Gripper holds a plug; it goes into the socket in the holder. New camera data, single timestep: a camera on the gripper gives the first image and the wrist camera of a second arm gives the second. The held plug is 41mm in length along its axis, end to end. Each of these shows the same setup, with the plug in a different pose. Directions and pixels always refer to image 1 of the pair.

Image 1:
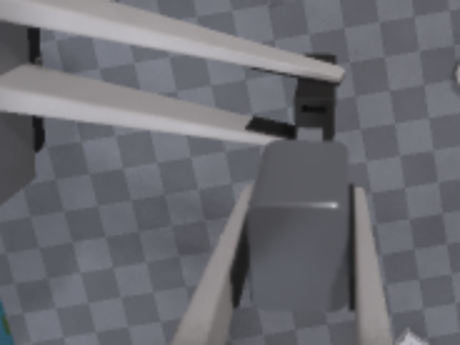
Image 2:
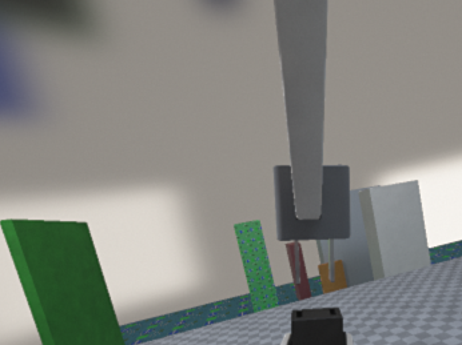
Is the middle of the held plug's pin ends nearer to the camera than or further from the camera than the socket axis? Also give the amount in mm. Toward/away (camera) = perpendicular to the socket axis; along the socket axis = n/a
0.0 mm

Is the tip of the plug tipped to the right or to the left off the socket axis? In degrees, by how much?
0°

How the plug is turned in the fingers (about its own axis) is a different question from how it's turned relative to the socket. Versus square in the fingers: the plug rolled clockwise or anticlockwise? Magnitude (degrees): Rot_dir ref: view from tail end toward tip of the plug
0°
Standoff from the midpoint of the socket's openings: 12.4 mm

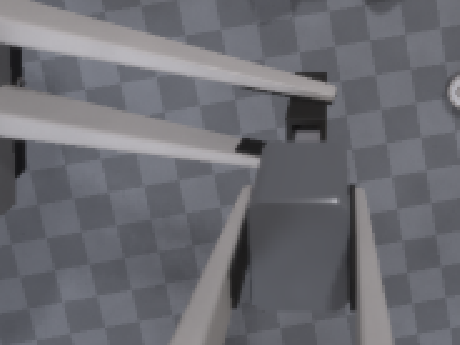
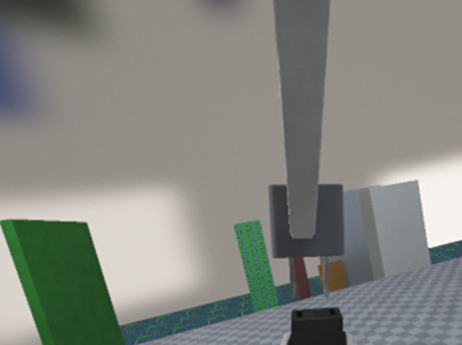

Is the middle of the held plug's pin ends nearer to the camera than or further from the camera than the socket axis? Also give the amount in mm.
2.2 mm nearer

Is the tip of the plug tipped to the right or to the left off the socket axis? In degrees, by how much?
0°

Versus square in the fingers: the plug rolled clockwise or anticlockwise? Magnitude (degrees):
0°
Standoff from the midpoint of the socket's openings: 6.4 mm

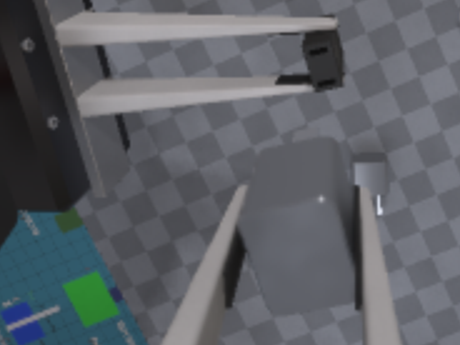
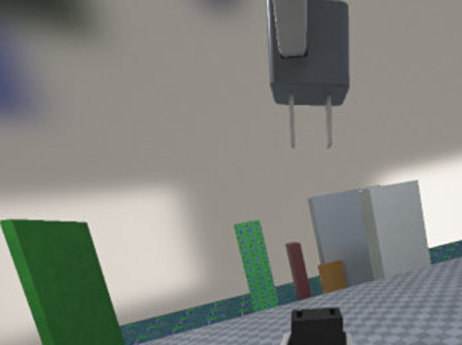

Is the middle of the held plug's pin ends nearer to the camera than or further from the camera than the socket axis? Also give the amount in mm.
0.3 mm further

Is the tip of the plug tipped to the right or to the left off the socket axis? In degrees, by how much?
0°

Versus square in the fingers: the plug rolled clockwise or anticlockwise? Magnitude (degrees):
14° anticlockwise
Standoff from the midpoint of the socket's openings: 61.3 mm

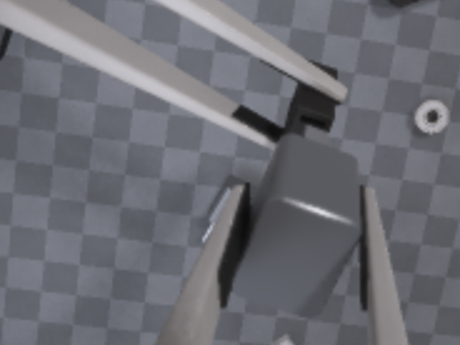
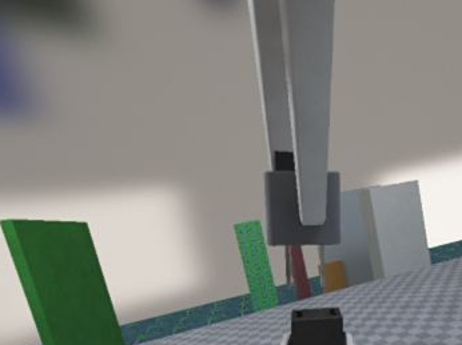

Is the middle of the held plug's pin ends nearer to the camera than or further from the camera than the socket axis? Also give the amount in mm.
3.2 mm nearer

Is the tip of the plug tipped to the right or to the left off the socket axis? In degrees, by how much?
0°

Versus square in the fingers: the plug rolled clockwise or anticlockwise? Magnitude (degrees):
22° clockwise
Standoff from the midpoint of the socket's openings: 10.5 mm
